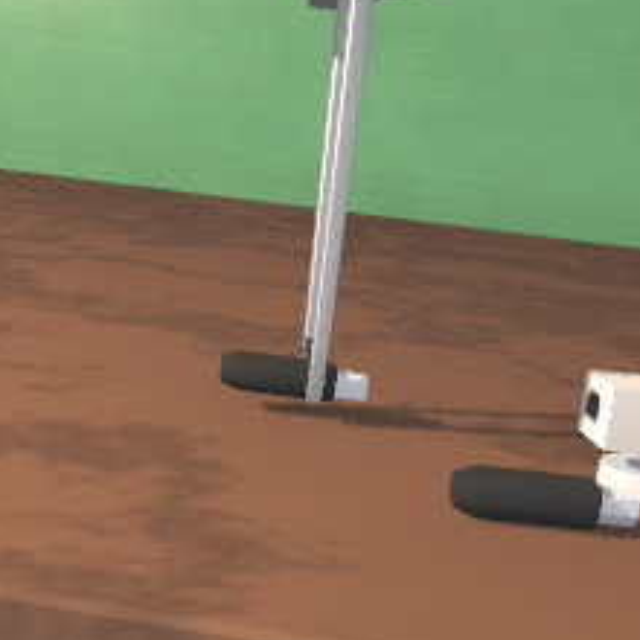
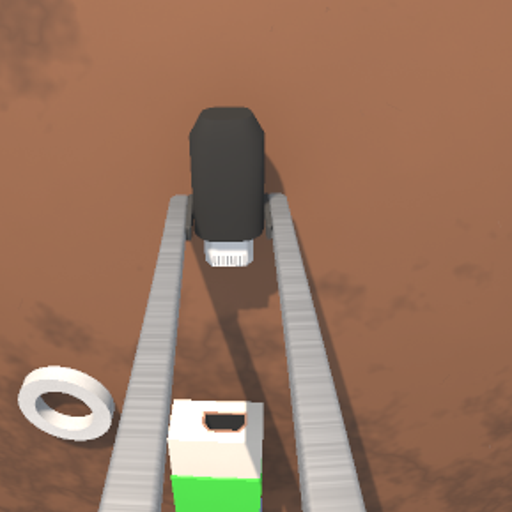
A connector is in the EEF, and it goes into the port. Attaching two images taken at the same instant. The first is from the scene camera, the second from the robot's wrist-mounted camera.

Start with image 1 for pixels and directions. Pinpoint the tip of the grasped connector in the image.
(364, 386)

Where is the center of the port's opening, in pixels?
(592, 405)

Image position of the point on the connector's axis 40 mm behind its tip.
(240, 369)

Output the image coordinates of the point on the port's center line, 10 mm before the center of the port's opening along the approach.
(562, 402)

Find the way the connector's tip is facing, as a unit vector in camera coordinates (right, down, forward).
[0.99, 0.12, 0.06]

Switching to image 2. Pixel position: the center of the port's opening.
(224, 422)

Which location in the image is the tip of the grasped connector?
(229, 259)

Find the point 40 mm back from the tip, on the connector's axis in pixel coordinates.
(226, 134)

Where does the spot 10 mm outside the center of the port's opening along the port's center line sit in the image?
(224, 404)

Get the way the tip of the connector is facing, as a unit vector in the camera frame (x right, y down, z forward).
[0.04, 0.88, 0.46]

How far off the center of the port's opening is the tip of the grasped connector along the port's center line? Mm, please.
72.9 mm

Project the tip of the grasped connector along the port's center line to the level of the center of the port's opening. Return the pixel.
(231, 418)

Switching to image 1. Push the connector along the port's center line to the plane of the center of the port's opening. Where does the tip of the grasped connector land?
(590, 409)

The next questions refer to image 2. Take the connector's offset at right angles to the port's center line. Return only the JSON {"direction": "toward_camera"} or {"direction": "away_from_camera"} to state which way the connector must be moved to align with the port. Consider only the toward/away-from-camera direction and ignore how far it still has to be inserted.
{"direction": "toward_camera"}

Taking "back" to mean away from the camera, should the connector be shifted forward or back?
forward

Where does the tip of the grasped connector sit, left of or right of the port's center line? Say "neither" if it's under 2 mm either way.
Right

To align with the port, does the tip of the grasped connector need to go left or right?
Left

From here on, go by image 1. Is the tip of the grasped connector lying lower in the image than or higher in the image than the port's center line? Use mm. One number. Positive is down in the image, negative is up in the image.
1.4
